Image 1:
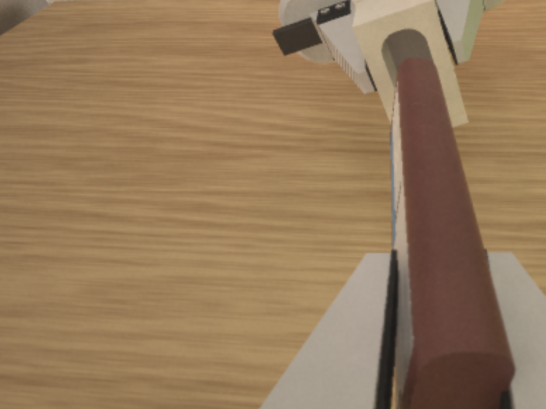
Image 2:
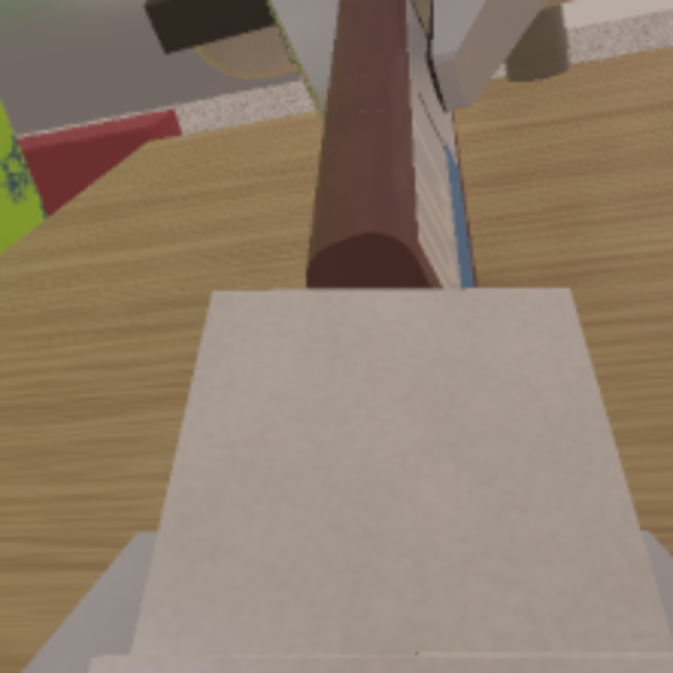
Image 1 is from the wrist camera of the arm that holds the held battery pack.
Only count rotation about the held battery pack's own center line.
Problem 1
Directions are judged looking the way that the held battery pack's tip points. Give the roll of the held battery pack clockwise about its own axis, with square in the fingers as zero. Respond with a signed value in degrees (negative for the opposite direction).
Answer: 9

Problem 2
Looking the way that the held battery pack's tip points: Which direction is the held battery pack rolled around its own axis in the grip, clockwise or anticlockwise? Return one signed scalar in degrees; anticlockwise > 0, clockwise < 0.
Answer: -9

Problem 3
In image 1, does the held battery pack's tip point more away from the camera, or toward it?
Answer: away

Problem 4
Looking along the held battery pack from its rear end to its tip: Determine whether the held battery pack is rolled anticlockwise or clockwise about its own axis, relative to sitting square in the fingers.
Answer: clockwise
